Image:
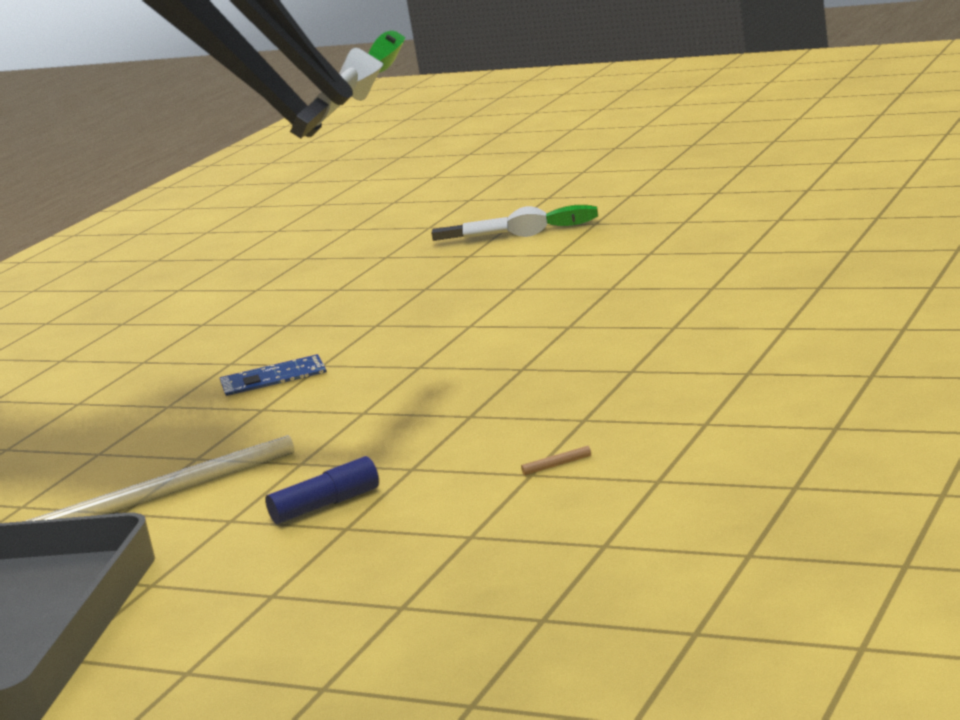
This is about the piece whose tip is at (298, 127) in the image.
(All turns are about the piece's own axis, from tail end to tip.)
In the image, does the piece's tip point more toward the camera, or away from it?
Toward

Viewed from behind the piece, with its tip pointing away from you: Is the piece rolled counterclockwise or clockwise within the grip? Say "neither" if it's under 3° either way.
Clockwise

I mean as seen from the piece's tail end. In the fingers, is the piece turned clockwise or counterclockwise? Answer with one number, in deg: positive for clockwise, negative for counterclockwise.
16

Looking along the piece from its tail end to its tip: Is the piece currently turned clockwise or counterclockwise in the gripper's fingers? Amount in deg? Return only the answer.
Clockwise, 16°

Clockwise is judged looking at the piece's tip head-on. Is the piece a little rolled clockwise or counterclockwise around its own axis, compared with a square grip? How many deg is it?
Counterclockwise, 16°
